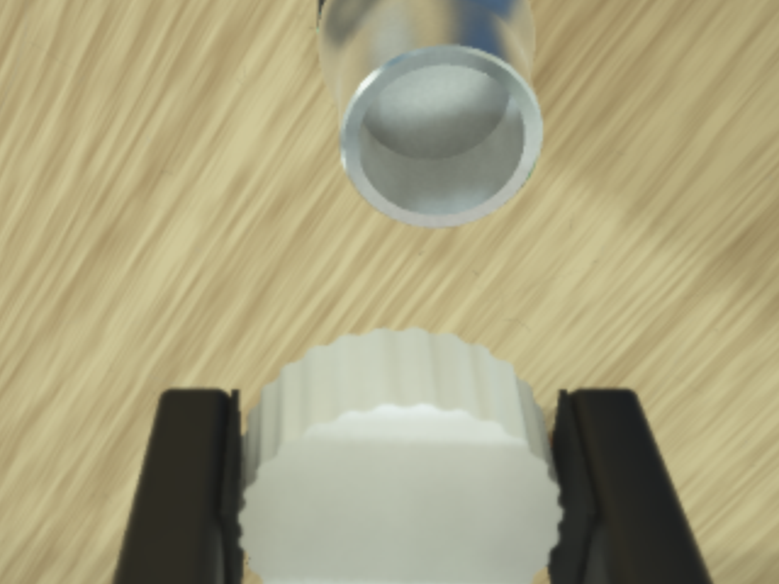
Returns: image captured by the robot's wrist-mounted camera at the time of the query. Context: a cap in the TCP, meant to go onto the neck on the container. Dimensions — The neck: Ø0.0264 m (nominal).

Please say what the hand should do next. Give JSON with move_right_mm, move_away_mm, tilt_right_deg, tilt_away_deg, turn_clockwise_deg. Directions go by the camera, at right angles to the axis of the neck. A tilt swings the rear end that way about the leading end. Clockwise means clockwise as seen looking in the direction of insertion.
{"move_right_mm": 9.4, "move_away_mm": -12.3, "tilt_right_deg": 0, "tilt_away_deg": -1, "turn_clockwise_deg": 0}

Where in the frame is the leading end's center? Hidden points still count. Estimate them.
(393, 449)

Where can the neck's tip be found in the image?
(441, 143)

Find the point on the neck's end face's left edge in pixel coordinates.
(344, 154)

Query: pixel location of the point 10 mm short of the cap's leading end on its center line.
(398, 513)

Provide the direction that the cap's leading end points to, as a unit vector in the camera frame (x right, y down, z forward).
[-0.01, -0.63, 0.77]

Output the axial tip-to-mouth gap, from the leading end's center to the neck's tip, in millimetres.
45.0

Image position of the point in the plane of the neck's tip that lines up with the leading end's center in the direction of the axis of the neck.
(379, 232)
